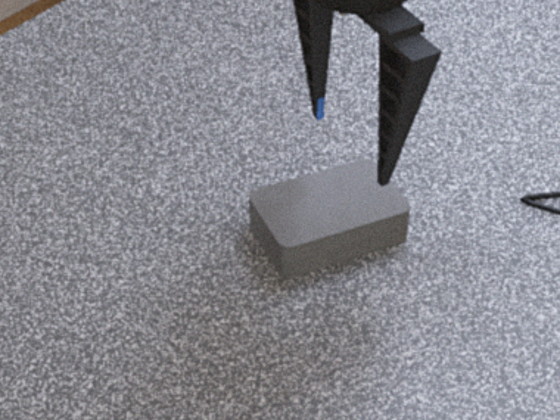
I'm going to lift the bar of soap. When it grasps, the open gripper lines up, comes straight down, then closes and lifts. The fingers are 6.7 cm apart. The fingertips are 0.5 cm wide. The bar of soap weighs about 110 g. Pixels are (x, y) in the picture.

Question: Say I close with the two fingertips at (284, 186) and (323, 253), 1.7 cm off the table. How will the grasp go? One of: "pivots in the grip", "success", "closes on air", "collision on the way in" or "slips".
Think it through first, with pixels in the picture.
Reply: Way in: clear.
The fingers overlap it by 0.9 cm from their tips.
Width at the pads: 5.7 cm
Once gripped, the pads press on it head-on.
Weight: about 110 g
Center of mass: (328, 216), 1.8 cm horizontally from the middle of where it's gripped
The pads can hold that.
Answer: success
